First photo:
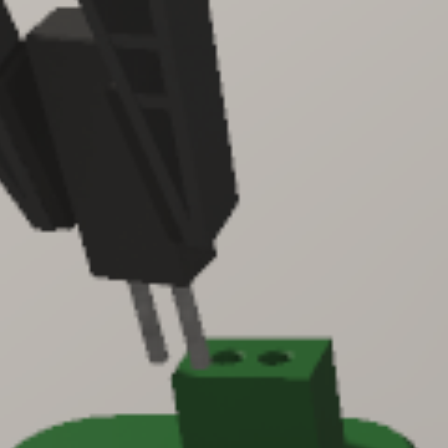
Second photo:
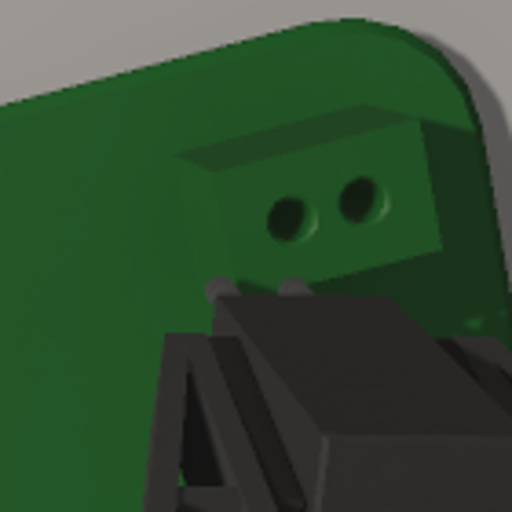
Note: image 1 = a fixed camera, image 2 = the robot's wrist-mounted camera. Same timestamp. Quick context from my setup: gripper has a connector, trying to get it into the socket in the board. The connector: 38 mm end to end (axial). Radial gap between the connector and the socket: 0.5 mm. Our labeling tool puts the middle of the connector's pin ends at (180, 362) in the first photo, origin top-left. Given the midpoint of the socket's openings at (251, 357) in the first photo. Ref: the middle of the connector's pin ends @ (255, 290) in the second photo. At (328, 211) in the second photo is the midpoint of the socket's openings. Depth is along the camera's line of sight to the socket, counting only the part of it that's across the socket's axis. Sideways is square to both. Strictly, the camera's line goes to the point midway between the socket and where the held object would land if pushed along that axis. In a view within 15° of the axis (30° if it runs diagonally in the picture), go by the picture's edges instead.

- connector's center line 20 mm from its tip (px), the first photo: (133, 187)
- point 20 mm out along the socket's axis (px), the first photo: (224, 173)
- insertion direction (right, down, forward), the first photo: [0.06, 0.84, 0.54]
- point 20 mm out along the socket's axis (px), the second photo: (428, 254)
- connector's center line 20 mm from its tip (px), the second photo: (333, 383)
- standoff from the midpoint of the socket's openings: 0.0013 m
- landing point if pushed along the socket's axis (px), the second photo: (250, 287)
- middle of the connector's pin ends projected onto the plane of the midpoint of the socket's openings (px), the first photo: (182, 373)
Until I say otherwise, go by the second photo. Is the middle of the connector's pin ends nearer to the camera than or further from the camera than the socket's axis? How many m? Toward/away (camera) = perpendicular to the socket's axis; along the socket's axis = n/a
nearer, 0.0021 m
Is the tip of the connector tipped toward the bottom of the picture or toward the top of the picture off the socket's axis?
up
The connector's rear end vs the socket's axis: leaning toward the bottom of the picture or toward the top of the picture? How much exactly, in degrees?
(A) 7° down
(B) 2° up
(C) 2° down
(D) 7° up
A
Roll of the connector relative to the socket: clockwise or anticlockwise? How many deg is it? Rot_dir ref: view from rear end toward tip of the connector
clockwise, 15°
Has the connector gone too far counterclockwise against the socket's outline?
No
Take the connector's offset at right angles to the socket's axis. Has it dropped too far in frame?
Yes
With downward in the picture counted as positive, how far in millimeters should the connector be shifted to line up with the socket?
-7.0 mm
